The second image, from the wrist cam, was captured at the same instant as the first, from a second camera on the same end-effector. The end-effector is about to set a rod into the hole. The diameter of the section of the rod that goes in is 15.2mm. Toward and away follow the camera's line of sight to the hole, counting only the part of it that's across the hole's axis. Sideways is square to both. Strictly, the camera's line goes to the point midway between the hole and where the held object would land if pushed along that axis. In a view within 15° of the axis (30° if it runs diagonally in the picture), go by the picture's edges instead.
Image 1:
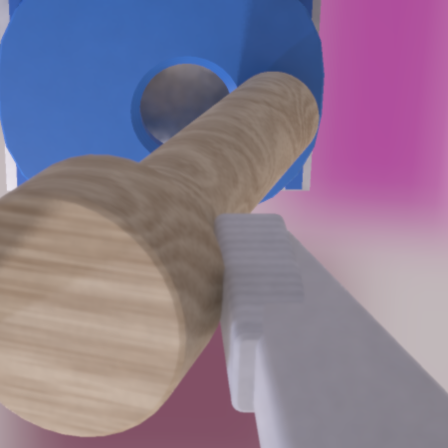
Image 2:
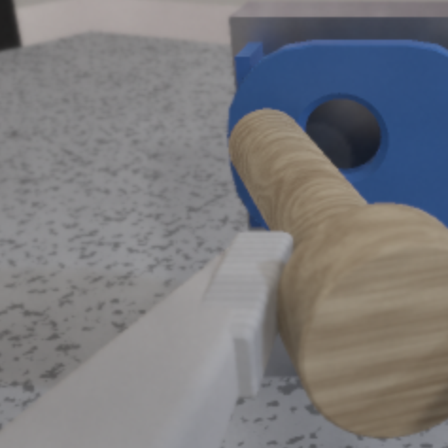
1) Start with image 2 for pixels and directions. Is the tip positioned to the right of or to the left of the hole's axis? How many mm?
left, 13.6 mm
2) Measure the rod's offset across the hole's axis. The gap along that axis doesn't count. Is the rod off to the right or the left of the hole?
It's off to the left.
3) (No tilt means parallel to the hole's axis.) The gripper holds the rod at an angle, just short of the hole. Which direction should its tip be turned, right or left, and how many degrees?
Right, 19 degrees
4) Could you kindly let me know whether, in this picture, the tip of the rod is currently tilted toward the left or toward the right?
The tip is tilted toward the left.
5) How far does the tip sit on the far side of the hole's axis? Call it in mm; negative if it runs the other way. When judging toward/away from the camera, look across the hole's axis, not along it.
+7.0
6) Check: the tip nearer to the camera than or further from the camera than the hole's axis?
further
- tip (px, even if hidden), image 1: (276, 113)
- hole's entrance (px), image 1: (186, 111)
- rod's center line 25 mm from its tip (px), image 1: (234, 153)
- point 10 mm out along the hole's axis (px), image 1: (188, 127)
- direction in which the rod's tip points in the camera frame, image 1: [0.36, -0.34, 0.87]
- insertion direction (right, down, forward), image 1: [0.00, -0.37, 0.93]
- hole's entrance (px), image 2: (341, 139)
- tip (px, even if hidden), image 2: (265, 144)
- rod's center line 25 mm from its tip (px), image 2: (293, 183)
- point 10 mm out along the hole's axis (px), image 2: (336, 154)
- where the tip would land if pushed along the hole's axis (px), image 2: (267, 140)
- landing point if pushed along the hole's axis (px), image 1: (275, 110)
